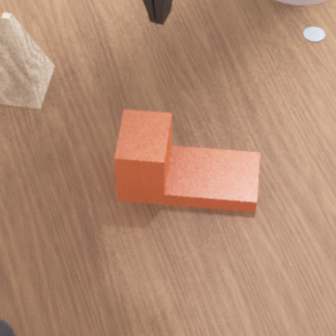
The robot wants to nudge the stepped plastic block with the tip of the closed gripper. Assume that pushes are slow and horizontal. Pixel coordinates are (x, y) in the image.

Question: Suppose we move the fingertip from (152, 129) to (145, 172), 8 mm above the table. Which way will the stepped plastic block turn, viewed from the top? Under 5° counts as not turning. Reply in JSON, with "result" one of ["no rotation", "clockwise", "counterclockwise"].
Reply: {"result": "counterclockwise"}
